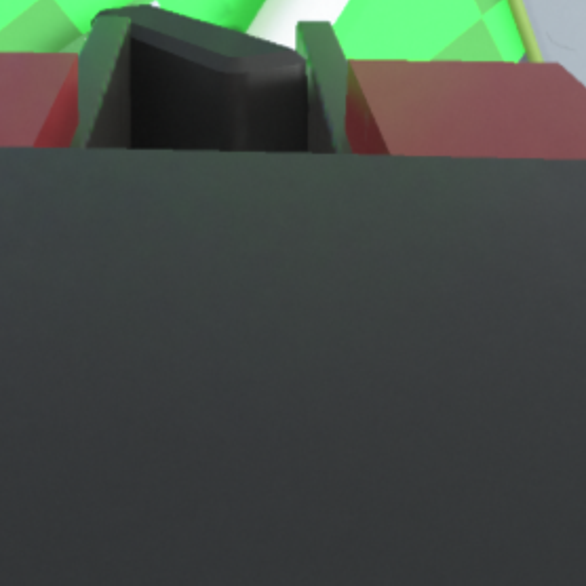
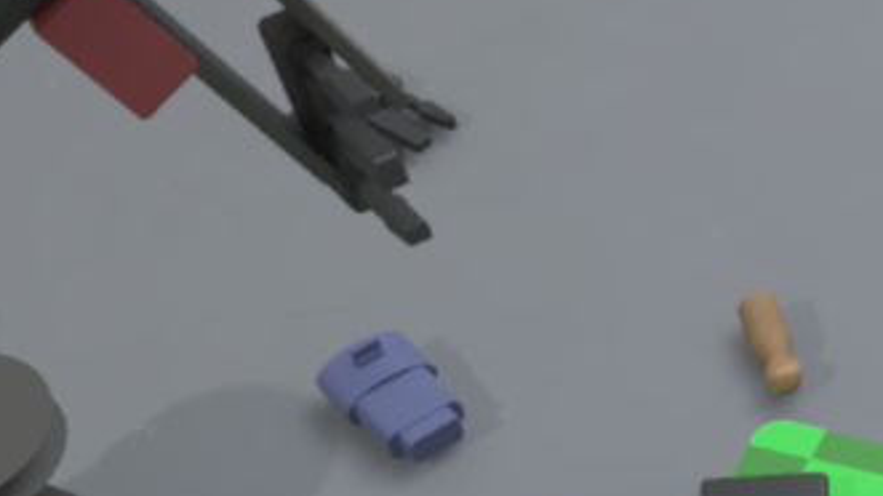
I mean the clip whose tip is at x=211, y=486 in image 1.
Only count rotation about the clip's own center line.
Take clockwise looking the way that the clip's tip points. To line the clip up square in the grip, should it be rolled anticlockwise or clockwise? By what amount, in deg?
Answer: Clockwise, 24 degrees

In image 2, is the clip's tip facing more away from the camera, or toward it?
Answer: Toward

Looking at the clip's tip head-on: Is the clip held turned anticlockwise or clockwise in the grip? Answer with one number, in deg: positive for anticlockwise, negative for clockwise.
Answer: -24
